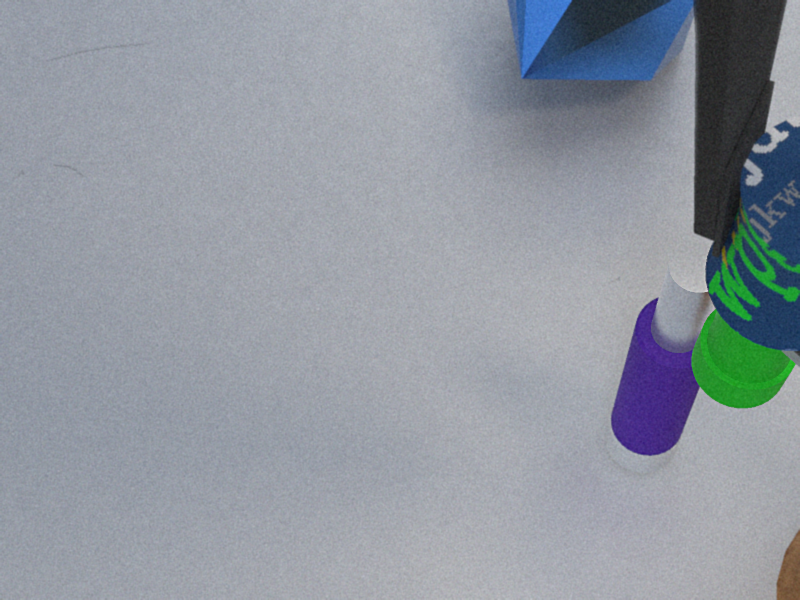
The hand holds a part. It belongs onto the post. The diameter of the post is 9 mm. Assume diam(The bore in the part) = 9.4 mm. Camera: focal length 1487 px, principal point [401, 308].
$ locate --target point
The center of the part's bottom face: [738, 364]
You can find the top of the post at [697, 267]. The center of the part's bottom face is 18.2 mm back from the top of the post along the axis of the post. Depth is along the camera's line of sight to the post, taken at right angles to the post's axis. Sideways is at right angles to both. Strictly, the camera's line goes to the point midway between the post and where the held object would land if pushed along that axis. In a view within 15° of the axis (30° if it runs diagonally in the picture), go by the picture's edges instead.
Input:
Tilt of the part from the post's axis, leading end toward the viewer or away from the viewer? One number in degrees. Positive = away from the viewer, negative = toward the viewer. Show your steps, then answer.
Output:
If it were straight, the part would be seen about 27° from end-on
It's seen about 23° from end-on
Its rear end leans 27 - 23 = 4° toward the viewer, so its leading end points away from the viewer
Answer: 4
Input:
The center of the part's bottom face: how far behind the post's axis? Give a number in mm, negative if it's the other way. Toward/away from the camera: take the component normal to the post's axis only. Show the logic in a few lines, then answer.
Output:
Leading end at [738, 364], post at [697, 267]
Gap along the axis ≈ 18.2 mm
Pushed straight on, it lands at [716, 415]
Its miss has a component of 132.3 px toward the viewer
Scale that way ≈ 5.71 px/mm
Offset = 132.3 / 5.71 = 23.2 mm
Answer: -23.2
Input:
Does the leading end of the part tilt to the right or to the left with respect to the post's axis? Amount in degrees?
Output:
Left, 2°
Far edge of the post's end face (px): [706, 244]
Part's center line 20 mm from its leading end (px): [767, 309]
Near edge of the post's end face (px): [688, 290]
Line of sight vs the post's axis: 30°
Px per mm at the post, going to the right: 6.4
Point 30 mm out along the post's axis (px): [730, 165]
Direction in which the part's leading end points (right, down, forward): [0.02, 0.39, 0.92]
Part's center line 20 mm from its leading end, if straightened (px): [766, 298]
